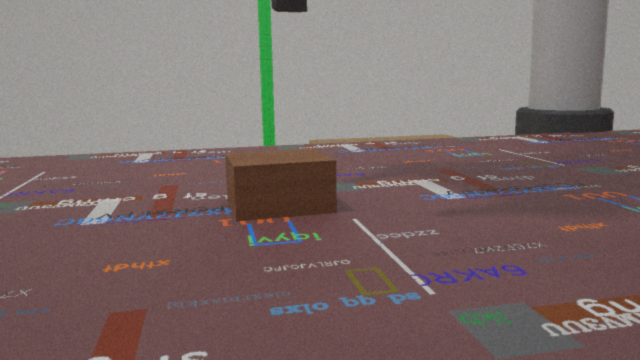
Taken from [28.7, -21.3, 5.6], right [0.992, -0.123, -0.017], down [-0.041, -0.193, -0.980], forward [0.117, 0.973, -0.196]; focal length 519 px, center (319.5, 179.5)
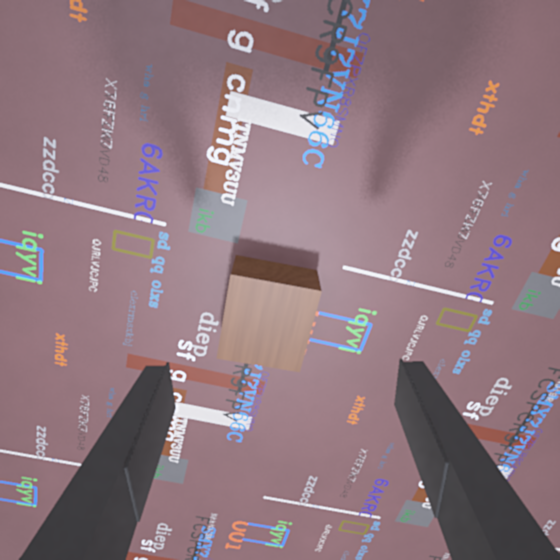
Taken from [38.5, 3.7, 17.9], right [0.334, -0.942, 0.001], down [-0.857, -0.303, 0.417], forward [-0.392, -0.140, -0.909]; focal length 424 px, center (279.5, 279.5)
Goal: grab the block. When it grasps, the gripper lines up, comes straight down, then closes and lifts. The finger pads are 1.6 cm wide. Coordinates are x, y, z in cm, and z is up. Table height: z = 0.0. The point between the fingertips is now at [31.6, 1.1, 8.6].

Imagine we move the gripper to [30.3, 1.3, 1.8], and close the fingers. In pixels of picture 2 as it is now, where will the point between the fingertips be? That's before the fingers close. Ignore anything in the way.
[268, 304]

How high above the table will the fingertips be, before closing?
1.8 cm

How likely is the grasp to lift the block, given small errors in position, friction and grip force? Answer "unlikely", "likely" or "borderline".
likely

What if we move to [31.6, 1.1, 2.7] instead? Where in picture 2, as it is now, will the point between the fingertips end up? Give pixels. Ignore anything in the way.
[282, 289]

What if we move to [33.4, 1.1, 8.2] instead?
[306, 323]

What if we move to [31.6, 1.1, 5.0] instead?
[283, 317]

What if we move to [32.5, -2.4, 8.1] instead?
[409, 382]

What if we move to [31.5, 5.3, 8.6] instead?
[130, 342]

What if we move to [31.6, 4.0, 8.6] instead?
[181, 354]

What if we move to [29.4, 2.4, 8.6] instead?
[217, 429]

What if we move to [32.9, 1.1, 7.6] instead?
[299, 326]
